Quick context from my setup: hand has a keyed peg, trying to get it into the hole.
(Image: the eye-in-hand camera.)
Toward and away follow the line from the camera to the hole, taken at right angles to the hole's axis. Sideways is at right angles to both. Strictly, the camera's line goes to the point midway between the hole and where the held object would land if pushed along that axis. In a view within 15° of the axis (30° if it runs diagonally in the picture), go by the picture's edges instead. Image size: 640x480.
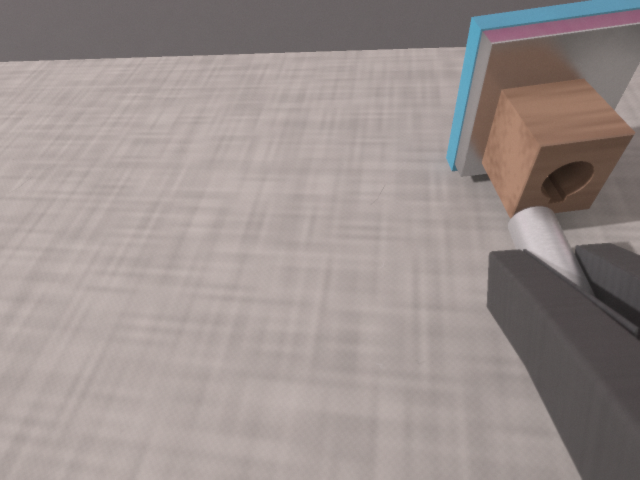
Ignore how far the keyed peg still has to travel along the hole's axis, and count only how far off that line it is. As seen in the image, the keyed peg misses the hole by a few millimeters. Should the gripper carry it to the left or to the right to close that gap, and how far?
To the right, 14.4 mm
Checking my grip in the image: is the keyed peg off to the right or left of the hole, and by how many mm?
Left, 14.4 mm
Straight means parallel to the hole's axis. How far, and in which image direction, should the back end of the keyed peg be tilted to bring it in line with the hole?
3.6° to the right
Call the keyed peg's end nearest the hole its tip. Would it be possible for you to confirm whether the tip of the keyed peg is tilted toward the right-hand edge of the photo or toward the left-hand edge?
It is tilted toward the right-hand edge.
